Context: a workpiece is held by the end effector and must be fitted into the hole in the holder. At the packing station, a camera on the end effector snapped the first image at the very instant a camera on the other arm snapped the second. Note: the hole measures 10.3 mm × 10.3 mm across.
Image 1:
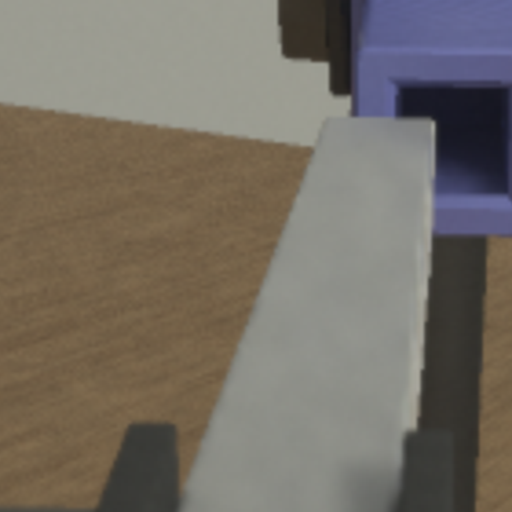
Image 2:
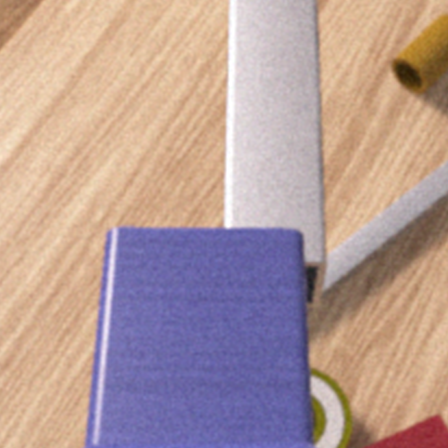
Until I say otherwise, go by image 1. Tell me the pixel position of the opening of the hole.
(452, 144)
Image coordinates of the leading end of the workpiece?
(378, 172)
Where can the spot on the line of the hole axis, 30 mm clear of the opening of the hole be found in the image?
(451, 286)
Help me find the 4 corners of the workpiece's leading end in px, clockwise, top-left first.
(324, 115), (436, 119), (432, 228), (321, 225)
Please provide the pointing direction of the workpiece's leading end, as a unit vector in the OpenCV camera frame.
[0.00, -0.08, 1.00]
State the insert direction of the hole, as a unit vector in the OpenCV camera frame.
[-0.01, -0.20, 0.98]
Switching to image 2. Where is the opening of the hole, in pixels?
(206, 279)
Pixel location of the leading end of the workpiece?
(273, 285)
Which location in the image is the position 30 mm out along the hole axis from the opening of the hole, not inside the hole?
(211, 60)
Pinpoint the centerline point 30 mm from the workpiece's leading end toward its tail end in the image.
(272, 48)
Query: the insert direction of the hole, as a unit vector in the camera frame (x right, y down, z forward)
[0.05, 0.77, -0.64]
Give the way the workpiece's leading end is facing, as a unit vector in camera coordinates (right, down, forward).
[0.02, 0.84, -0.54]
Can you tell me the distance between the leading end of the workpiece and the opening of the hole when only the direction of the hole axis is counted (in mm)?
1.0 mm
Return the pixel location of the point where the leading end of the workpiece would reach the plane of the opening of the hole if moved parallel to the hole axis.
(273, 293)
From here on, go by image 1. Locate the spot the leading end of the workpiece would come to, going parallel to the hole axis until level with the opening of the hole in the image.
(378, 168)
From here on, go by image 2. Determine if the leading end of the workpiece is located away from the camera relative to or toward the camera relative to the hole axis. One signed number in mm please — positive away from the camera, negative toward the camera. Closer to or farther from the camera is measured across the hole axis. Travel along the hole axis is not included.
2.5
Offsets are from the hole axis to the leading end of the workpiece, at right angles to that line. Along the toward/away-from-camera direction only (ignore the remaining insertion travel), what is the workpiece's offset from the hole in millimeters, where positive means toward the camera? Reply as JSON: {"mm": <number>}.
{"mm": -2.5}
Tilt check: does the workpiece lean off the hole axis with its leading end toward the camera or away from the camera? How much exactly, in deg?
Away, 7°
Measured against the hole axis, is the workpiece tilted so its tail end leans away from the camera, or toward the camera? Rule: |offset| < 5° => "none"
Toward
